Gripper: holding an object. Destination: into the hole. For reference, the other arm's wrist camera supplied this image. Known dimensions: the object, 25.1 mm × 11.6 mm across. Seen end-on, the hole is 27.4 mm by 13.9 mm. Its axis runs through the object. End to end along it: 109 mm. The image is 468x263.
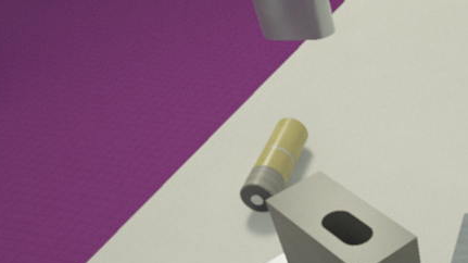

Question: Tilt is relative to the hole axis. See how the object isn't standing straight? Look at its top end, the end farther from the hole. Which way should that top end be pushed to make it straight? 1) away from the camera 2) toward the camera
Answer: 2

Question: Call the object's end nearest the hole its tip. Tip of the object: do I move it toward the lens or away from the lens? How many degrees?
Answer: Away from the lens, 4°

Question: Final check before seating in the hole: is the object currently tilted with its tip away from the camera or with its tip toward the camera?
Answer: It is tilted with its tip 4° toward the camera.

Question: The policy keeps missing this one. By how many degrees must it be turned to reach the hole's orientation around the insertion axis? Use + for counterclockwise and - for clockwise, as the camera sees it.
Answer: -31°

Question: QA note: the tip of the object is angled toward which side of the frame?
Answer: Right

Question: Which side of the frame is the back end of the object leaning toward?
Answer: Left
